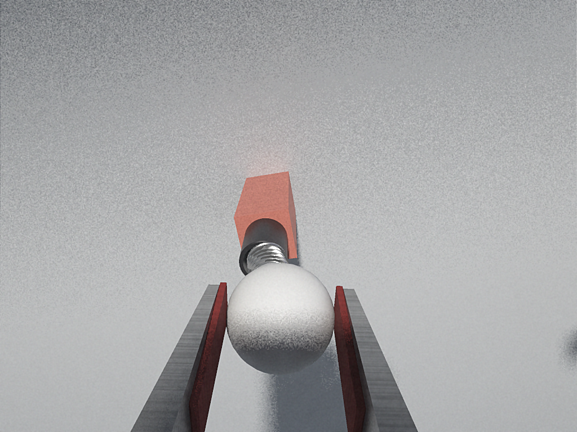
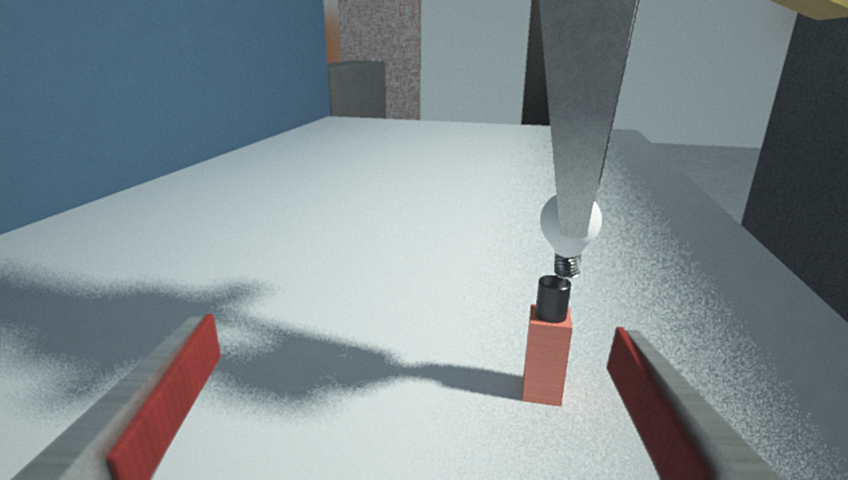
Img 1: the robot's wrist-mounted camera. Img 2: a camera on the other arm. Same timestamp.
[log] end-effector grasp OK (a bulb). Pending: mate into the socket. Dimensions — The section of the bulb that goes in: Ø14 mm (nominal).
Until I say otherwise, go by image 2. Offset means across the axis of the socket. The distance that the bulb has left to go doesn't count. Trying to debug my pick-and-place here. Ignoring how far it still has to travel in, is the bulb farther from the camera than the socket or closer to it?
Closer

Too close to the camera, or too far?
Too close.

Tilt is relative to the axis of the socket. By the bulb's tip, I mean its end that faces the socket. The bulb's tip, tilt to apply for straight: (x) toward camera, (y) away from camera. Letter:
x

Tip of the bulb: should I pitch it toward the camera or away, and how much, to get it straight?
Toward, 10°

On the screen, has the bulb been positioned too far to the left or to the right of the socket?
It has been positioned too far to the right.

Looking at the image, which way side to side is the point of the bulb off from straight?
Right
